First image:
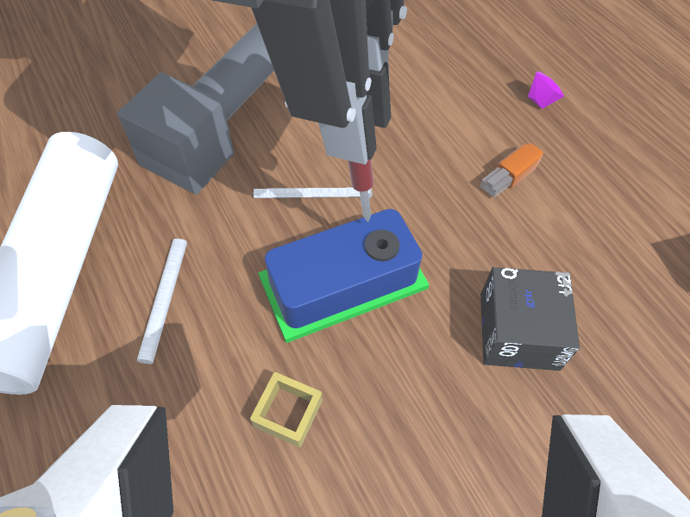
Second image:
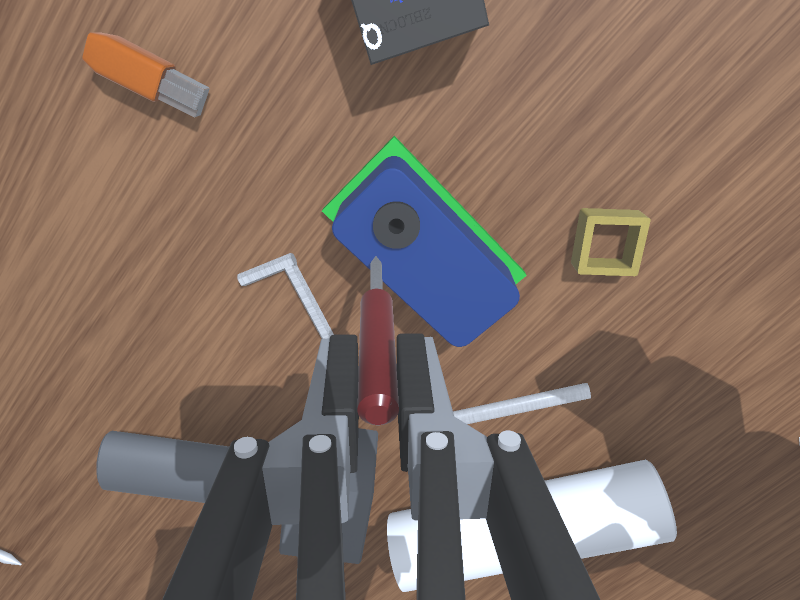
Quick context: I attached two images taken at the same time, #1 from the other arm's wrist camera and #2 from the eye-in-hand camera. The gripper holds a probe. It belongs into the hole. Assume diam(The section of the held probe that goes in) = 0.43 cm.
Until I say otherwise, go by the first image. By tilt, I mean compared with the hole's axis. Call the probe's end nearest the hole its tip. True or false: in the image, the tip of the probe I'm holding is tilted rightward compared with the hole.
True

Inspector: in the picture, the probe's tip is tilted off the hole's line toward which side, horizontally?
Right

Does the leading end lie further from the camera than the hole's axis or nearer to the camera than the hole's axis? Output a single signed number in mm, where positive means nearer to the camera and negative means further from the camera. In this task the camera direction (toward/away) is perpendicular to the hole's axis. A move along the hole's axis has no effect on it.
-10.4

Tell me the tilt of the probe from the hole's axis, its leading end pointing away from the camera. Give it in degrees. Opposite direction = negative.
2

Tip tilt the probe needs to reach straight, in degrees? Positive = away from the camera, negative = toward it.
-2°
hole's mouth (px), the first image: [382, 244]
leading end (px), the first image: [367, 221]
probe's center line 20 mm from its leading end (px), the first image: [364, 199]
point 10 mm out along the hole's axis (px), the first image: [383, 233]
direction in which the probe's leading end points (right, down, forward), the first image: [0.11, 0.50, 0.86]
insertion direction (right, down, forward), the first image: [-0.01, 0.52, 0.85]
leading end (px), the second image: [375, 256]
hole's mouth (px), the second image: [396, 226]
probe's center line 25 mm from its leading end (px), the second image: [376, 289]
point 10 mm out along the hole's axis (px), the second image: [395, 234]
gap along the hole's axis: 3.8 mm
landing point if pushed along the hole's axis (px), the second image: [376, 253]
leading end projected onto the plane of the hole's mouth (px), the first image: [367, 225]
